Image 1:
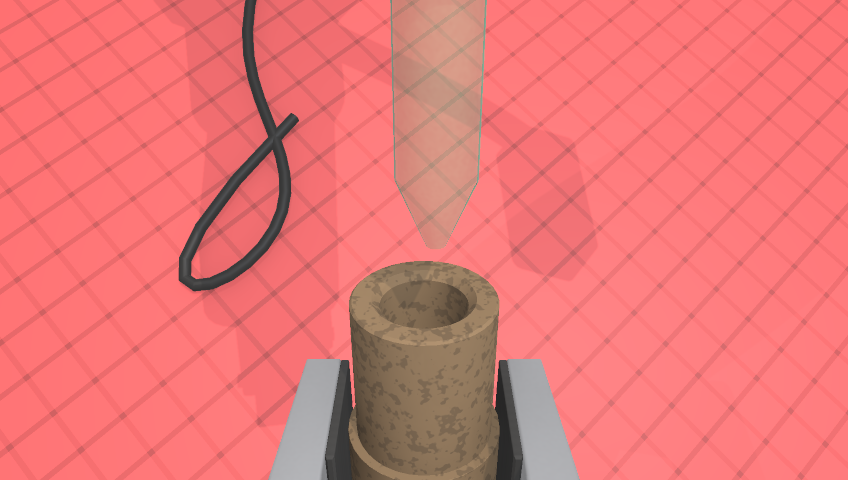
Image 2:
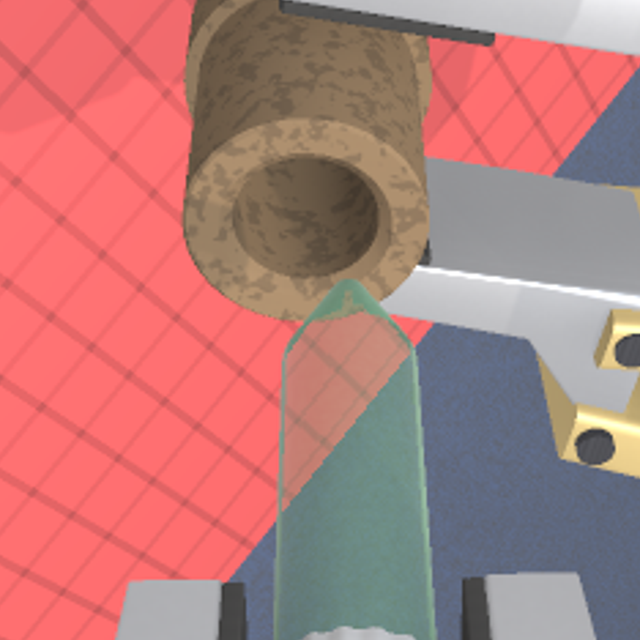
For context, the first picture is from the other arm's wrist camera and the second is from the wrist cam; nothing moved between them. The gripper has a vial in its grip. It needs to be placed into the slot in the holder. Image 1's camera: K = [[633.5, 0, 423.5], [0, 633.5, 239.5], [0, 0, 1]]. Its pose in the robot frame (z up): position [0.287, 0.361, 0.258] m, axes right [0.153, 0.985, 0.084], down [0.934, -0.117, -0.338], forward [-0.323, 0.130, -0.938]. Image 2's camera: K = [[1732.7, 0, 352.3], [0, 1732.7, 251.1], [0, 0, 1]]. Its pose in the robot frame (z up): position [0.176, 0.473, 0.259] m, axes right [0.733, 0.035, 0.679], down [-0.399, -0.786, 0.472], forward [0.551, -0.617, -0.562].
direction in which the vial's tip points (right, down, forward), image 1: [0.00, 0.88, 0.47]
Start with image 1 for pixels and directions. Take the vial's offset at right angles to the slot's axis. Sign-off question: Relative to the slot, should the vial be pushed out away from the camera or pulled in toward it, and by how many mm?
Out away from the camera, 3.6 mm
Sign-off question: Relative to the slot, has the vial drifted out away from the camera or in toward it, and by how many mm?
In toward the camera, 3.6 mm
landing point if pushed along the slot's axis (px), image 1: [434, 310]
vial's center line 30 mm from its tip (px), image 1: [438, 25]
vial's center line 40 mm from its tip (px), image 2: [354, 634]
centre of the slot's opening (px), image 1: [424, 297]
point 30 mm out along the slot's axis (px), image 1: [424, 109]
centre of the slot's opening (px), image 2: [305, 226]
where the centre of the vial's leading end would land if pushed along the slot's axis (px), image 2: [347, 219]
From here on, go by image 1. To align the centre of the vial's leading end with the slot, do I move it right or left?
left
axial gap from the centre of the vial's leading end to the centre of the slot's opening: 11.3 mm
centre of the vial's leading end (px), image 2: [348, 291]
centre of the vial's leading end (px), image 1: [435, 244]
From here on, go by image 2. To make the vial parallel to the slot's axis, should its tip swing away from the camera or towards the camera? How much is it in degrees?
0 deg
